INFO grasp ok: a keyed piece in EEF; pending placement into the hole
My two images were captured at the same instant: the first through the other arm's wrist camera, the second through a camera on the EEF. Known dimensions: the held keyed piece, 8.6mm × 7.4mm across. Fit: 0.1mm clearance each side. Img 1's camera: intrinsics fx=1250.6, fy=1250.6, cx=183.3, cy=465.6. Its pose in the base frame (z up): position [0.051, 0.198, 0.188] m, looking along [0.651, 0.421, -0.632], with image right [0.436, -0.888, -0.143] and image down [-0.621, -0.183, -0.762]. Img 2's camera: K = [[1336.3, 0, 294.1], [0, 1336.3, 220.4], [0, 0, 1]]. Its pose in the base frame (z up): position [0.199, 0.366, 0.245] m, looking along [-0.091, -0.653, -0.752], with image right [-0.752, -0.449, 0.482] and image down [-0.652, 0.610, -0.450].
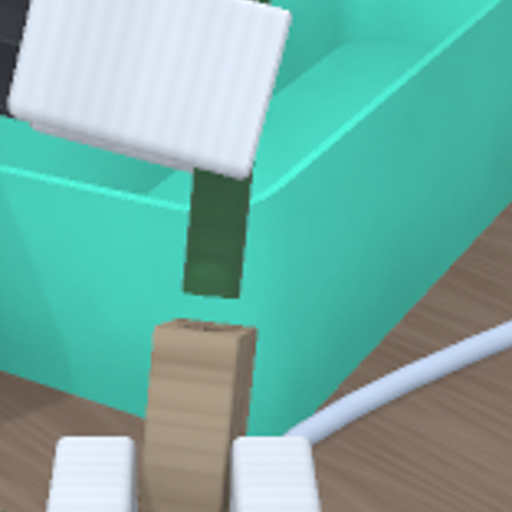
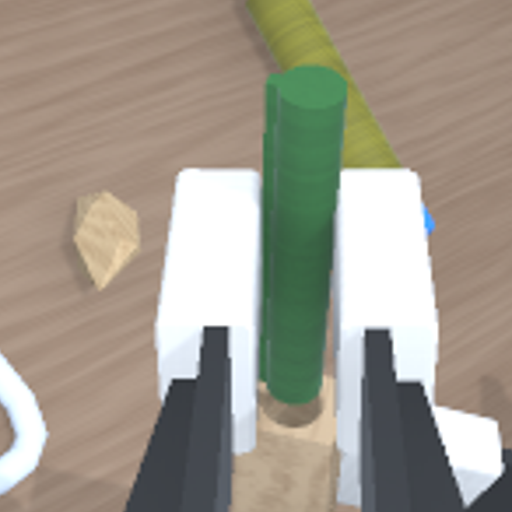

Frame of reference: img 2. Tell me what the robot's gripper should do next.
It's lined up and straight, so guide it straight in.
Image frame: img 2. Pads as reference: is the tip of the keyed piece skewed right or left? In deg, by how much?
left, 2.2 degrees
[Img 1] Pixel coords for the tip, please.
(210, 294)
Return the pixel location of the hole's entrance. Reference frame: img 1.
(207, 327)
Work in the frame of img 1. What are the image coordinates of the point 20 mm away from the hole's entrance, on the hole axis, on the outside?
(223, 165)
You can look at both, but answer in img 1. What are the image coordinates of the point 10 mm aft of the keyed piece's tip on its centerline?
(218, 213)
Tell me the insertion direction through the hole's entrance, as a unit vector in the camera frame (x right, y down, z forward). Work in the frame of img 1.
[-0.09, 0.97, 0.22]
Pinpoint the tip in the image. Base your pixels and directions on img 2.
(293, 382)
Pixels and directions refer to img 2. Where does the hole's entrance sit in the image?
(292, 402)
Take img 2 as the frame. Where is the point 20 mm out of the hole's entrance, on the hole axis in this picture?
(299, 300)
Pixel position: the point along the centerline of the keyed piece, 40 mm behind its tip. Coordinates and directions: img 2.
(308, 151)
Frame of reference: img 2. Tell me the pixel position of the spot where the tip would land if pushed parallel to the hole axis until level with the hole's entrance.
(292, 402)
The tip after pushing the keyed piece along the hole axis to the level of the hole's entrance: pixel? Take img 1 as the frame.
(207, 327)
